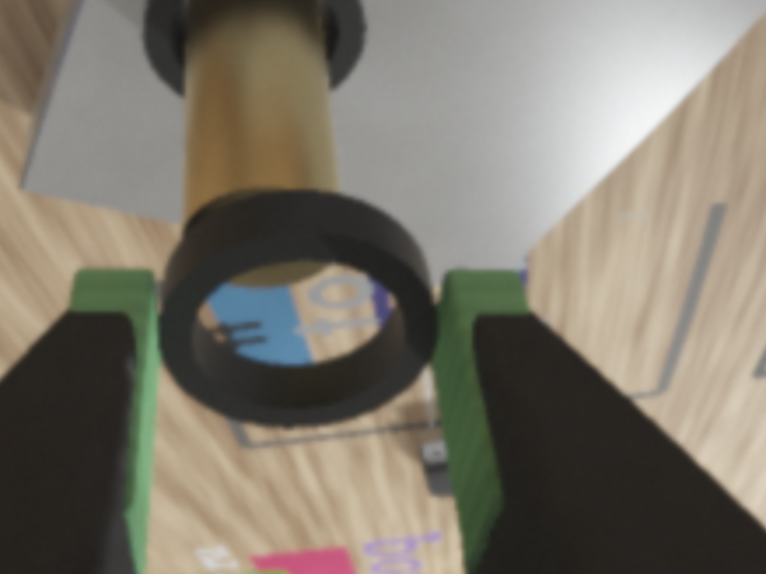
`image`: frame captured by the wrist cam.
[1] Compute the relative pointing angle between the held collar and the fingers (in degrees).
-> 0°
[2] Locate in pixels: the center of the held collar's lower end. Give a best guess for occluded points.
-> (295, 295)
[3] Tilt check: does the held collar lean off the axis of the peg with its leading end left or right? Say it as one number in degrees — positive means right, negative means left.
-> 0
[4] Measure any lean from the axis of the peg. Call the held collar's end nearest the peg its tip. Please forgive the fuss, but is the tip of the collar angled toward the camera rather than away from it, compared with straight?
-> No
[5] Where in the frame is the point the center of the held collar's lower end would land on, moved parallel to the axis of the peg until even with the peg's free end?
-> (294, 263)
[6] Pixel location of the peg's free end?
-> (263, 241)
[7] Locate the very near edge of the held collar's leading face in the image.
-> (292, 187)
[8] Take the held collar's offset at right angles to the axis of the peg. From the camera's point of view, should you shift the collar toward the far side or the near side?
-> The near side
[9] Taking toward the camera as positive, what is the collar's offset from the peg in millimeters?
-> -4 mm
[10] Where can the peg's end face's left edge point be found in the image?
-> (181, 246)
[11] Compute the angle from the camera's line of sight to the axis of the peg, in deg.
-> 52°
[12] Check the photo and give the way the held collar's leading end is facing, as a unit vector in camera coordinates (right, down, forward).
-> [0.00, -0.74, 0.67]
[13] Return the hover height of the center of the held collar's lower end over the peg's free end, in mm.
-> 4 mm
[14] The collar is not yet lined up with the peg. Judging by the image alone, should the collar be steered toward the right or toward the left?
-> Toward the left
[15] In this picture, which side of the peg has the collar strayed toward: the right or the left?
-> It has strayed toward the right.
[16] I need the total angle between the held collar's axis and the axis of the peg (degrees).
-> 12°
